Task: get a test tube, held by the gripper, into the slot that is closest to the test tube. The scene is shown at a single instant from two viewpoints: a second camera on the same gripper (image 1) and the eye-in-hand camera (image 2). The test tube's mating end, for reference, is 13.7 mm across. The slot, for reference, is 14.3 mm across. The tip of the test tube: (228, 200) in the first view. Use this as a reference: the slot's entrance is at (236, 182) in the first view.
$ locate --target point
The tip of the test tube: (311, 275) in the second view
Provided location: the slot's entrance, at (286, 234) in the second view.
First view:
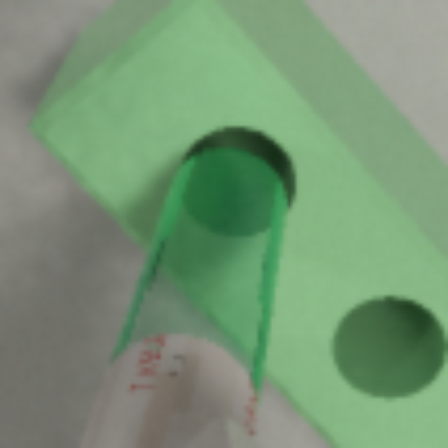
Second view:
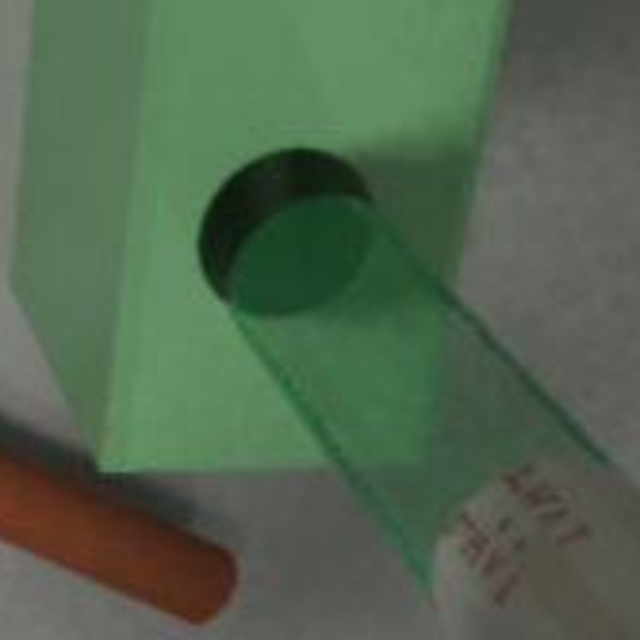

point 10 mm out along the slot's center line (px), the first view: (231, 214)
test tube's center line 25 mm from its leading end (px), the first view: (205, 294)
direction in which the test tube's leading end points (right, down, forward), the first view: [0.12, -0.37, 0.92]
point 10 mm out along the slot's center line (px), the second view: (322, 279)
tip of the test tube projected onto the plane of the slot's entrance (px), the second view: (286, 244)
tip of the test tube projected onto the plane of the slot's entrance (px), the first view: (231, 178)
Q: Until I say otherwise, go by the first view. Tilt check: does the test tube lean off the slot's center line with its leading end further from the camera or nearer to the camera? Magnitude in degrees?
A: 0°
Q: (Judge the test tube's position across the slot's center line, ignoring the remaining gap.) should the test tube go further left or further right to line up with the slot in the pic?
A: further right
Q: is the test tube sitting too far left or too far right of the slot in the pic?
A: too far left
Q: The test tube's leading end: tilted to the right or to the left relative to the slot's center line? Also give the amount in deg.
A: right, 2°
